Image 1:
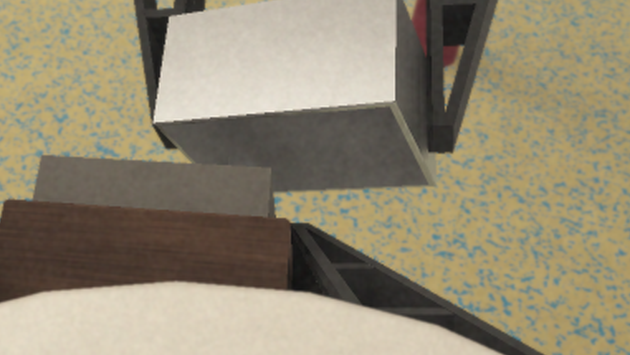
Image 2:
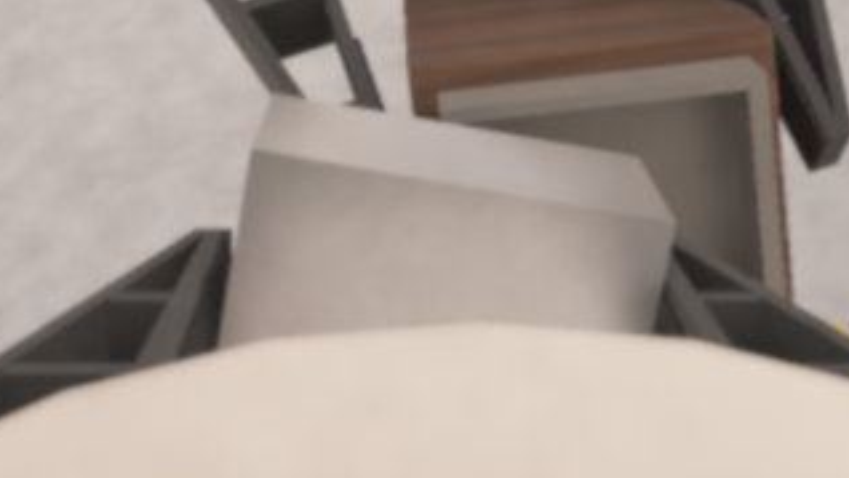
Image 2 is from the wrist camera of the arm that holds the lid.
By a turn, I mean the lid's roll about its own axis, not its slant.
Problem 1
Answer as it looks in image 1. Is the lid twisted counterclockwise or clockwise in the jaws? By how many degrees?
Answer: 10.4 degrees counterclockwise
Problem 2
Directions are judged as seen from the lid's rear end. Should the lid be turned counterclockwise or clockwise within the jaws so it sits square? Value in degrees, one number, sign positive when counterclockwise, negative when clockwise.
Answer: +10.4
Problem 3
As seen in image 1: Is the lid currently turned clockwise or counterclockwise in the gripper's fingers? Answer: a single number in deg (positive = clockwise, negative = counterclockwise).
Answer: -10.4
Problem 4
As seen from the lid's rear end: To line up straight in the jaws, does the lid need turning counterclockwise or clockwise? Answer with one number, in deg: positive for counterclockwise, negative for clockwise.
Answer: +10.4
